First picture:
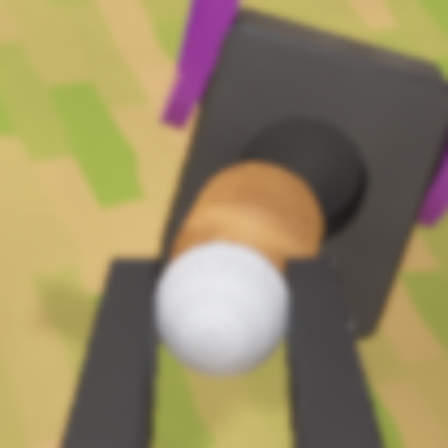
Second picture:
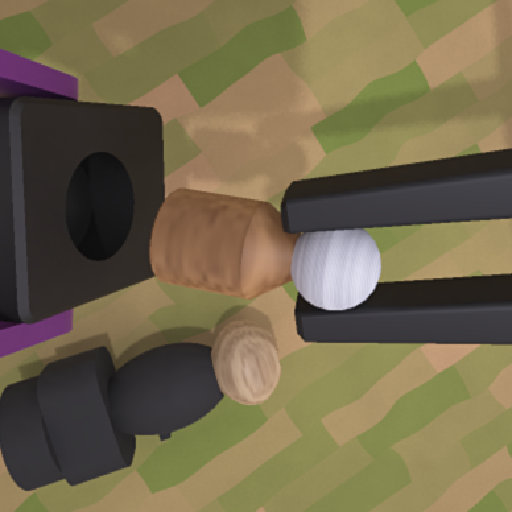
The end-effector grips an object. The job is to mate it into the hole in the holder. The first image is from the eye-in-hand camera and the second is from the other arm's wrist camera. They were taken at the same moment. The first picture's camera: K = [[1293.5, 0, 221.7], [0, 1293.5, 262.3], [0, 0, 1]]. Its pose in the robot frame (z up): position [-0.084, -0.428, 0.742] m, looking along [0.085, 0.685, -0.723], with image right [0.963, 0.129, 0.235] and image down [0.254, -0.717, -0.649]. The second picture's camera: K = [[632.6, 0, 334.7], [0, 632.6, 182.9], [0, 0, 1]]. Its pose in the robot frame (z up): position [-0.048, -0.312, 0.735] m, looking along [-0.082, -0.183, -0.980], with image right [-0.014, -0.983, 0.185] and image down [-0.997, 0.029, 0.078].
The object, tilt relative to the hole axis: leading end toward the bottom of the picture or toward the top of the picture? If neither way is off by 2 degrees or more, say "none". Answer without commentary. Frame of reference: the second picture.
Up
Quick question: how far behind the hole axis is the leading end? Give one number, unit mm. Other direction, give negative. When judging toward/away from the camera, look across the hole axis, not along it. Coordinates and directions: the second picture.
4.6
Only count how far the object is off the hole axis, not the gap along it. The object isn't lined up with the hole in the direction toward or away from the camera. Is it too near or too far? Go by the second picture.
Too far
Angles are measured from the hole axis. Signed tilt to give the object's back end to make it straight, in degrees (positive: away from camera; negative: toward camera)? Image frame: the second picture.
-4°
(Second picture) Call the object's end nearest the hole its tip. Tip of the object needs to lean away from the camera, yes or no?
Yes
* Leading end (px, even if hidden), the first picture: [258, 223]
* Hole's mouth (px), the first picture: [300, 182]
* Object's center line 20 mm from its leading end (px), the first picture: [235, 278]
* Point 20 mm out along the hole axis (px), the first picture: [307, 228]
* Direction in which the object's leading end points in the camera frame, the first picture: [0.16, -0.36, 0.92]
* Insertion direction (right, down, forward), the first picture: [0.01, -0.35, 0.94]
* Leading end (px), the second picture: [172, 234]
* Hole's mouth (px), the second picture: [102, 206]
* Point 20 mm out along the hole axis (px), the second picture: [205, 208]
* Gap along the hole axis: 11.4 mm
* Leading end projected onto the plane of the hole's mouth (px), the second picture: [116, 232]
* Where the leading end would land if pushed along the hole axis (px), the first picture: [257, 197]
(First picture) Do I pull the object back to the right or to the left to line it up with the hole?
right
